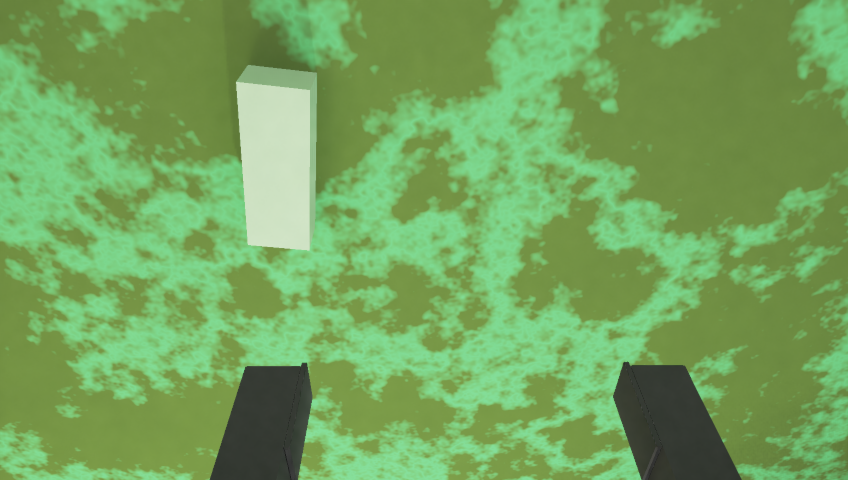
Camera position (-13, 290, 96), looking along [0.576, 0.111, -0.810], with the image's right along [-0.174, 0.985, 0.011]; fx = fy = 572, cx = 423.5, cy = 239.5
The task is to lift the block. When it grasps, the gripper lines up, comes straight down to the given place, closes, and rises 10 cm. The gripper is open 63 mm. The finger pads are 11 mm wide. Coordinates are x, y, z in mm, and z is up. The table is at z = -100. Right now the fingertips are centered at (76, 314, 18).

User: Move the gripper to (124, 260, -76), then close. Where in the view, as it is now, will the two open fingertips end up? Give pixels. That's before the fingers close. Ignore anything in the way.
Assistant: (192, 252) and (360, 252)

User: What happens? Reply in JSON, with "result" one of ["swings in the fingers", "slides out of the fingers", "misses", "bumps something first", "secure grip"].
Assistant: {"result": "misses"}
